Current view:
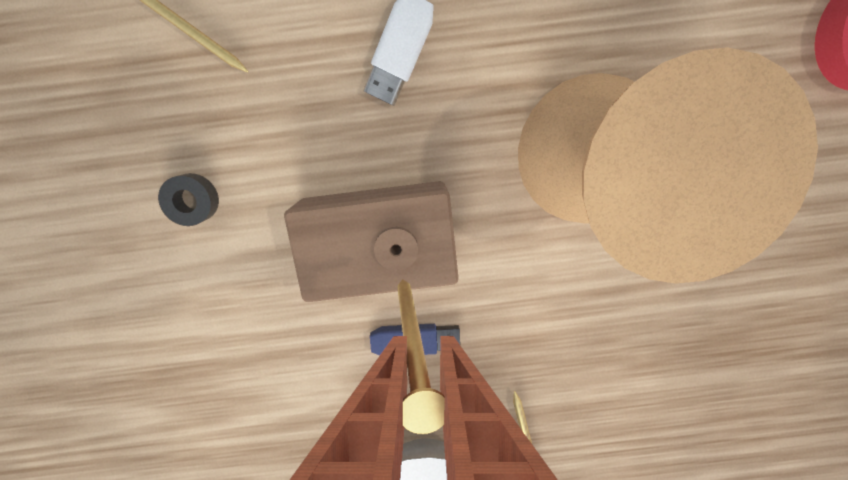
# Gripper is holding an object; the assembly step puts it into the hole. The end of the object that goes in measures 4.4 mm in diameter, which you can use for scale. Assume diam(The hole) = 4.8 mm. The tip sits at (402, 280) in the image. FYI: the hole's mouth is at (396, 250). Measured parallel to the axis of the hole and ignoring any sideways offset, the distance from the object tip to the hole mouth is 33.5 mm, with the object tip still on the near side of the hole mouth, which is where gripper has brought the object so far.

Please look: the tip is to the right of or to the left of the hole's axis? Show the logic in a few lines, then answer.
Tip at (402, 280), hole at (396, 250)
Gap along the axis ≈ 33.5 mm
Pushed straight in, it lands at (404, 250)
Its miss has a component of 8.5 px to the right
Scale that way ≈ 2.4 px/mm
Offset = 8.5 / 2.4 = 3.5 mm
Answer: right
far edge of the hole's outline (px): (395, 255)
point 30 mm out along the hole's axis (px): (393, 275)
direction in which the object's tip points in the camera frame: [-0.11, -0.29, 0.95]
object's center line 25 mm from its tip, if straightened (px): (400, 311)
